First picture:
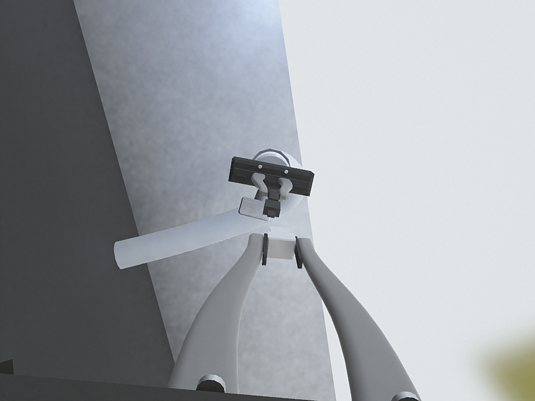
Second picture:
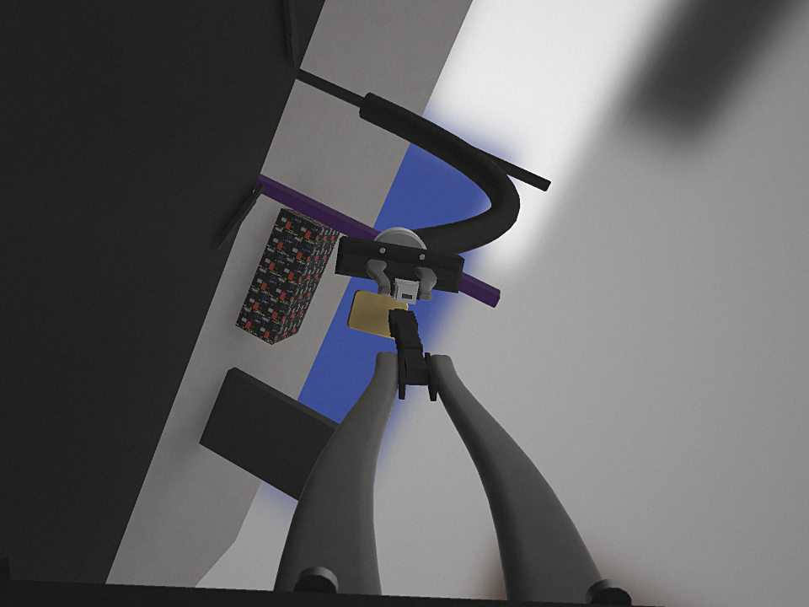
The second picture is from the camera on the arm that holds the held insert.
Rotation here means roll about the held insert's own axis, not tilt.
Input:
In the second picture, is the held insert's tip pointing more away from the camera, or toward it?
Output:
away
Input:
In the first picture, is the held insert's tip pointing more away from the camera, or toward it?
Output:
toward
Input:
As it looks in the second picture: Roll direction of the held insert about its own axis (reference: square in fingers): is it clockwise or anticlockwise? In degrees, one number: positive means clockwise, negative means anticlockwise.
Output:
0
